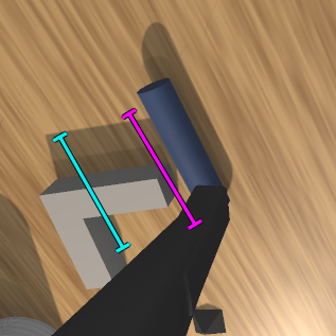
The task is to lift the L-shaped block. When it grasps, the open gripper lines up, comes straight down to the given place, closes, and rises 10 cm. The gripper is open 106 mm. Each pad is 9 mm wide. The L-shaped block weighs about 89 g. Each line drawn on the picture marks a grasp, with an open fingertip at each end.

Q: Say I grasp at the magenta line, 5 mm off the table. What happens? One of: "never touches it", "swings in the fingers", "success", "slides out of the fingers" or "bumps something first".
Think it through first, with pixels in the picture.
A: Open fingertips: (129, 113) and (194, 224)
Way in: clear.
The fingers overlap it by 19 mm from their tips.
Width at the pads: 25 mm
Once gripped, the pads press on it head-on.
Weight: about 89 g
Center of mass: (102, 215), 64 mm horizontally from the middle of where it's gripped
The pads can hold that.
Answer: success
